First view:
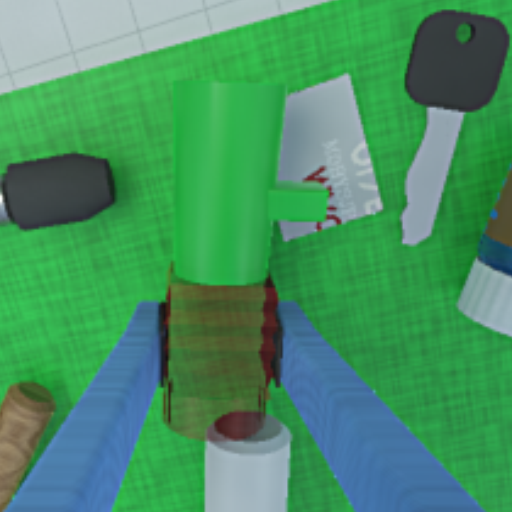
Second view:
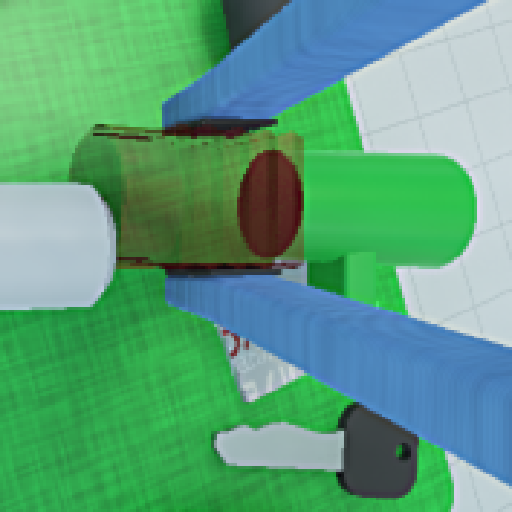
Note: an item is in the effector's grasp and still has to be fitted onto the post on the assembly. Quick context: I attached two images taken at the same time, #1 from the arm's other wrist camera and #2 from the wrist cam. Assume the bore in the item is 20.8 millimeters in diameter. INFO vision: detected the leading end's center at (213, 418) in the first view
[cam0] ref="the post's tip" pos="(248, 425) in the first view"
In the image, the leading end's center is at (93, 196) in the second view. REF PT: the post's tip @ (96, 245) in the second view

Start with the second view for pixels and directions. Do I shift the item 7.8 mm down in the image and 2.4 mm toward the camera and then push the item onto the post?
Yes. It's already straight, so go ahead.
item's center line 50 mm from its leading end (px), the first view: (224, 198)
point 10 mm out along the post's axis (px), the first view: (250, 385)
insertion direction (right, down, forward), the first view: [0.00, 0.93, 0.37]
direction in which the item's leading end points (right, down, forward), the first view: [-0.03, 0.94, 0.34]
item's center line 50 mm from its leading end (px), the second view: (339, 207)
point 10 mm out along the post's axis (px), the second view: (152, 244)
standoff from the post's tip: 0.6 mm
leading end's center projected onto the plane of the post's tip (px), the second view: (90, 196)
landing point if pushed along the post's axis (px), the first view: (213, 421)
